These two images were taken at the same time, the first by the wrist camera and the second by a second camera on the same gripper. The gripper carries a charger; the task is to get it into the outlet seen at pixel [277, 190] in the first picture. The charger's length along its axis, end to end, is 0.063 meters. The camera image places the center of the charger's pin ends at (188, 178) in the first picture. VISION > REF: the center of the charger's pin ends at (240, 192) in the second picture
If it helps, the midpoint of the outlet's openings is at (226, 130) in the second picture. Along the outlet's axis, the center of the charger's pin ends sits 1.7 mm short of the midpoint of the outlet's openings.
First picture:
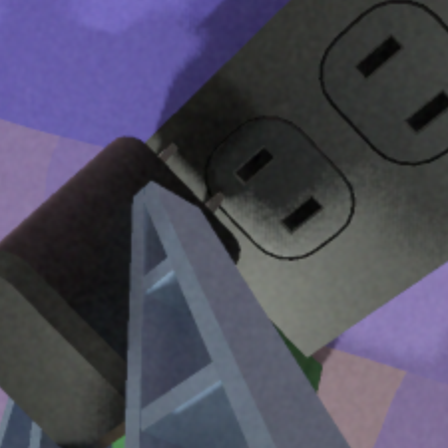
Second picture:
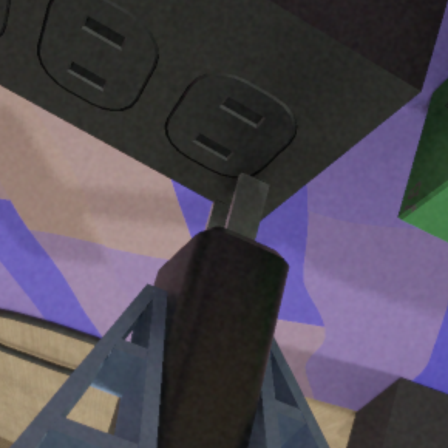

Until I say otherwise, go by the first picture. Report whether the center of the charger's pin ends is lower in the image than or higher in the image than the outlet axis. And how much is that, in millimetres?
1 mm higher

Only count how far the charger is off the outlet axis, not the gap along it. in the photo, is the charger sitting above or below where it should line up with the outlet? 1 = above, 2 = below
1

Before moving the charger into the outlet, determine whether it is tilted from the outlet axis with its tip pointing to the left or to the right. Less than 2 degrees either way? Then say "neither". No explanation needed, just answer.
right

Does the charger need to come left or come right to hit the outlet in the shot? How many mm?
Right, 17 mm

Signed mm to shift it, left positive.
-17 mm

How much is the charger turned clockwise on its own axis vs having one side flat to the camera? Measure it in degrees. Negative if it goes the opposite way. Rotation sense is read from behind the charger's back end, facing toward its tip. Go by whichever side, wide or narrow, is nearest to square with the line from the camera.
8.2
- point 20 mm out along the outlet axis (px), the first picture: (258, 230)
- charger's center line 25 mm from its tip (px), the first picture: (141, 237)
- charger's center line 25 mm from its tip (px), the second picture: (211, 296)
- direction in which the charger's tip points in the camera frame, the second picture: [0.30, -0.89, 0.35]
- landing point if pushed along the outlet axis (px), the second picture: (242, 186)
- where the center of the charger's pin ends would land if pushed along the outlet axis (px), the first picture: (191, 175)

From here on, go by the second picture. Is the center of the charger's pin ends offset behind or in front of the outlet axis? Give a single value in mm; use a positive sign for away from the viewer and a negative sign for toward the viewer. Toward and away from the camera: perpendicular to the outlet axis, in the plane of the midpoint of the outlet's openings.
15
